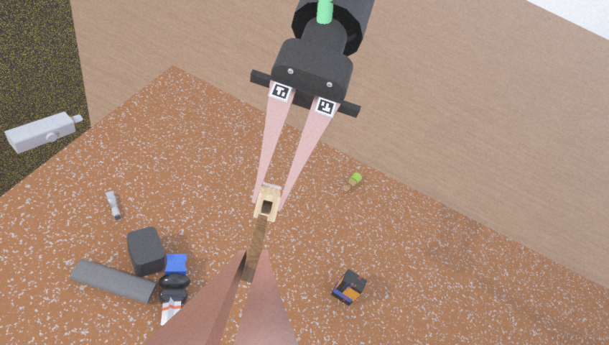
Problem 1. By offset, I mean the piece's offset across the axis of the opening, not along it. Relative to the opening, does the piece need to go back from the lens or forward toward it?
Forward toward the lens, 3 mm.
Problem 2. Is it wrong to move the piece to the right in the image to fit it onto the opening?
No
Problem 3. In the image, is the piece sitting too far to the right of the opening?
No
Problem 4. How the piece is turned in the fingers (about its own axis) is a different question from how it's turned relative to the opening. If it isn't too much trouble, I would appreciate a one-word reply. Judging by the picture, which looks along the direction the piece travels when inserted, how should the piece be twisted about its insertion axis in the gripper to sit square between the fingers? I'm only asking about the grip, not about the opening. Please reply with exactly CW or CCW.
CCW
